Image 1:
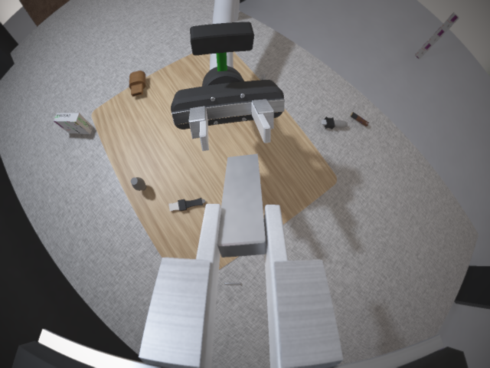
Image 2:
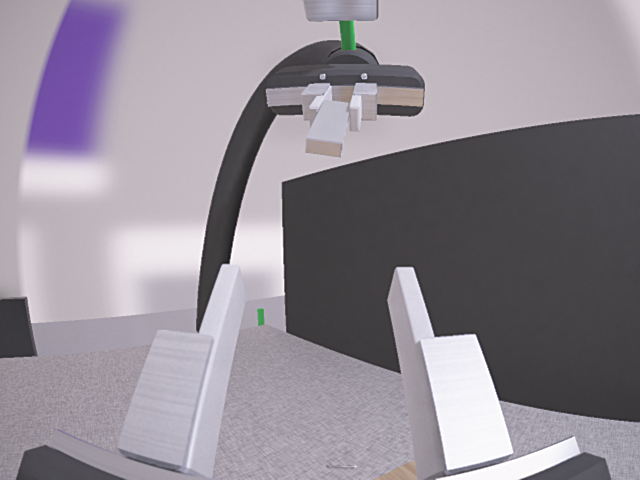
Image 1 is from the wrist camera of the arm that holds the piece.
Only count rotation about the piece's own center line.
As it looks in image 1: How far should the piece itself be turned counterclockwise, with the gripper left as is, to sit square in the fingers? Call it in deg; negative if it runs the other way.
-8
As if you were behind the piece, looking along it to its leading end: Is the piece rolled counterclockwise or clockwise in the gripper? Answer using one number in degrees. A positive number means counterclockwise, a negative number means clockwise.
8
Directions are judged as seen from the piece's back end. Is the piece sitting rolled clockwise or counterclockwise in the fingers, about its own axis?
Counterclockwise
